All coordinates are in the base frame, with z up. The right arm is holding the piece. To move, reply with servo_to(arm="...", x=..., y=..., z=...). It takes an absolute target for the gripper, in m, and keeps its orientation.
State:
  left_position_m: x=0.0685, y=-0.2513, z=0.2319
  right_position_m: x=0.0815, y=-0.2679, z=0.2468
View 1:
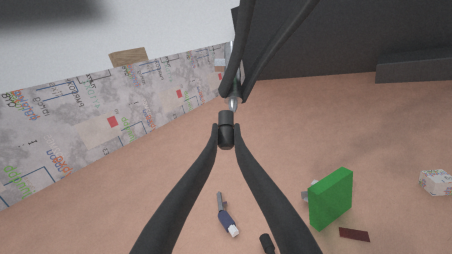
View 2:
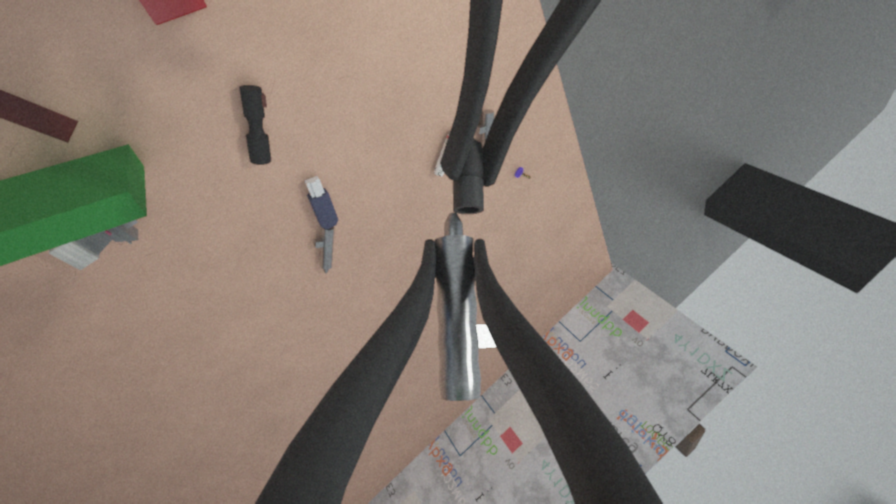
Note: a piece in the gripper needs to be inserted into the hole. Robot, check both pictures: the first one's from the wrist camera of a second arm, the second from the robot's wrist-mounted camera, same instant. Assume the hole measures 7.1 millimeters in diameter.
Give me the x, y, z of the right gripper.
x=0.0815, y=-0.2679, z=0.2468
